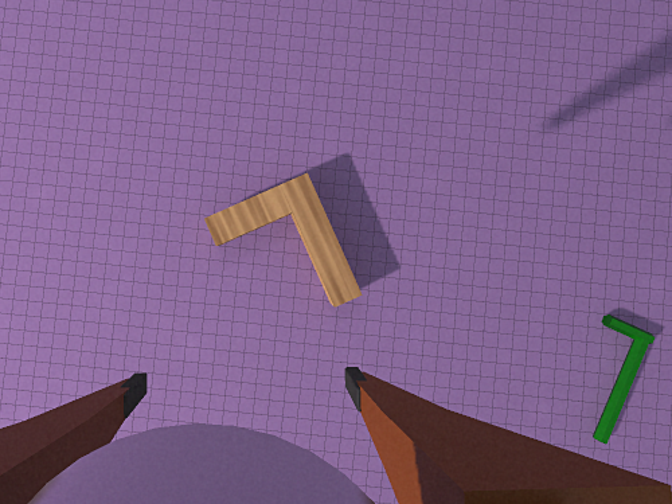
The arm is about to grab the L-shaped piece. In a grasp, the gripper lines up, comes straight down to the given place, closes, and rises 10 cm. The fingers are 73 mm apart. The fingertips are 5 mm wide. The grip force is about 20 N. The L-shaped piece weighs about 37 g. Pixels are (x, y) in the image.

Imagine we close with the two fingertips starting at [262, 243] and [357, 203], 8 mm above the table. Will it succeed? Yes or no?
Yes
